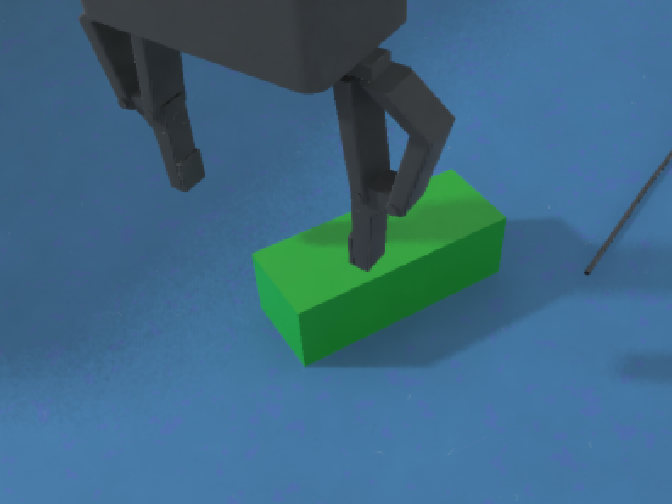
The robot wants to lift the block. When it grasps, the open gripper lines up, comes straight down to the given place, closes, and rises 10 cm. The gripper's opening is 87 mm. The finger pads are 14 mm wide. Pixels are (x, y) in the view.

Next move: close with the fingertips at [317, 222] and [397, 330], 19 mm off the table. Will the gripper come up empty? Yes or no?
No
